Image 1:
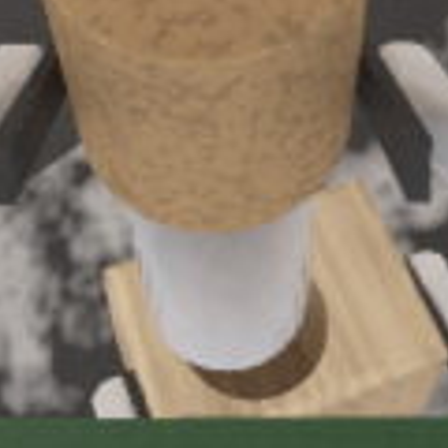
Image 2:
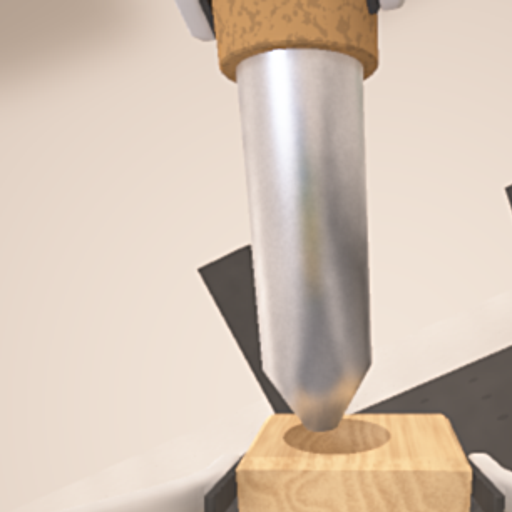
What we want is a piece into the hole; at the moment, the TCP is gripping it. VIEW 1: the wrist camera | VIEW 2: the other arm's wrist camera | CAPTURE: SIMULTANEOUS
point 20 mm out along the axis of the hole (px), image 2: [336, 365]
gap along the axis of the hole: 2.0 mm
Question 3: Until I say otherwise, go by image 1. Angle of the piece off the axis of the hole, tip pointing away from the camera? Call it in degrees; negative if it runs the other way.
1
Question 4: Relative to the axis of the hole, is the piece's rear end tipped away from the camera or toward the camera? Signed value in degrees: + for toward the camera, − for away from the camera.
1
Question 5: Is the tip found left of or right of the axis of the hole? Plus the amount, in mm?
left, 4.6 mm
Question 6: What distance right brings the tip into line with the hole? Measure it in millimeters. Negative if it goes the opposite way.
4.6
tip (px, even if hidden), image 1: [229, 320]
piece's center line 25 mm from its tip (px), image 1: [226, 274]
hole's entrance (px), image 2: [337, 434]
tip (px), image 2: [321, 426]
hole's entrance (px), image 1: [252, 322]
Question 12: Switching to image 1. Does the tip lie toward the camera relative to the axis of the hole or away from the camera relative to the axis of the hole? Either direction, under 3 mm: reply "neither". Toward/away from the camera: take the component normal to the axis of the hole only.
neither
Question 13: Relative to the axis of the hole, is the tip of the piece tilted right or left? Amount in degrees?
right, 2 degrees
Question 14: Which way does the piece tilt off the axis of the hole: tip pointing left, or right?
right
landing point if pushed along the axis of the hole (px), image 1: [229, 323]
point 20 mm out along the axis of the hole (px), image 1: [255, 285]
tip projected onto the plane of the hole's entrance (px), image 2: [321, 433]
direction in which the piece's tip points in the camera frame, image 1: [0.03, 0.59, 0.81]
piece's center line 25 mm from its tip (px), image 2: [316, 339]
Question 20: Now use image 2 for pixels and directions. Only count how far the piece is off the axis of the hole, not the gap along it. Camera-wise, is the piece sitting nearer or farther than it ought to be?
farther
